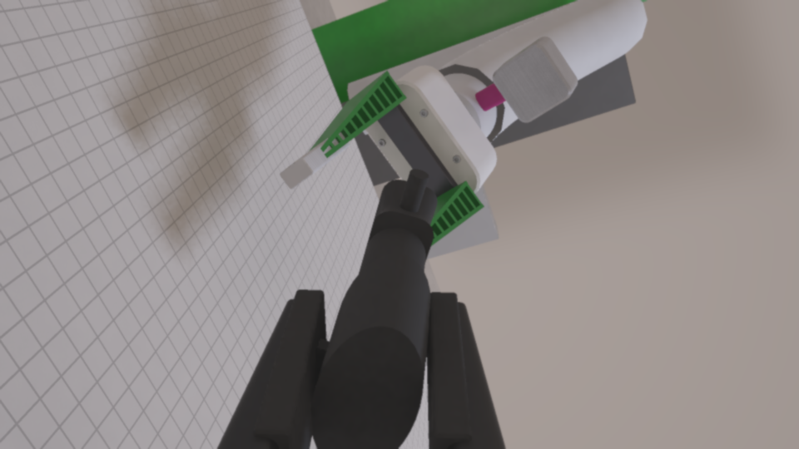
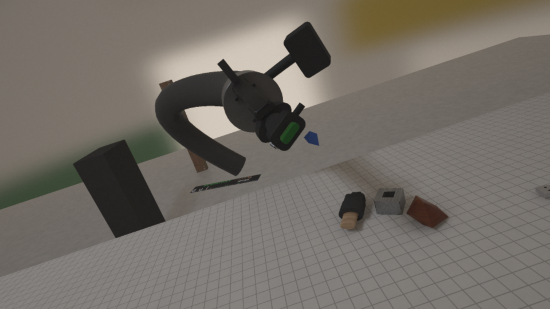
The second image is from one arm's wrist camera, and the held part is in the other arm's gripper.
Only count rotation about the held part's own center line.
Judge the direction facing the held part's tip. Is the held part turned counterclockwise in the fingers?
Yes
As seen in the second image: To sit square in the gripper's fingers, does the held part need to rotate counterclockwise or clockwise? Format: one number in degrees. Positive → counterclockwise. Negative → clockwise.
-15
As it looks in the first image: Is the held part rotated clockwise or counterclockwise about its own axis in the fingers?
Clockwise
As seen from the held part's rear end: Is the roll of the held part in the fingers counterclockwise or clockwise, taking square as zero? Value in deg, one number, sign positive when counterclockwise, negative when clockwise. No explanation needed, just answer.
-15
